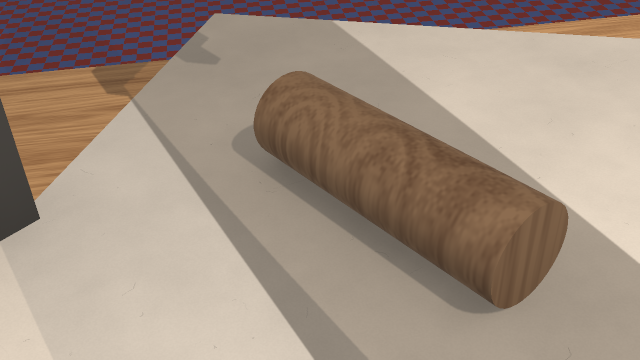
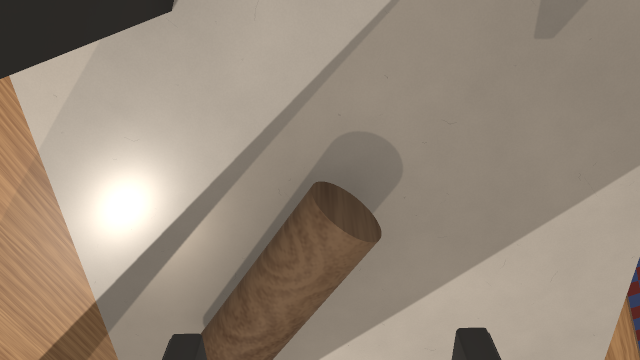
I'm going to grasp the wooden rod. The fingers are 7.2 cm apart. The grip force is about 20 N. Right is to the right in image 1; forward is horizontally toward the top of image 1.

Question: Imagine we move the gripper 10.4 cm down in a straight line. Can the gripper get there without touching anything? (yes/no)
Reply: yes
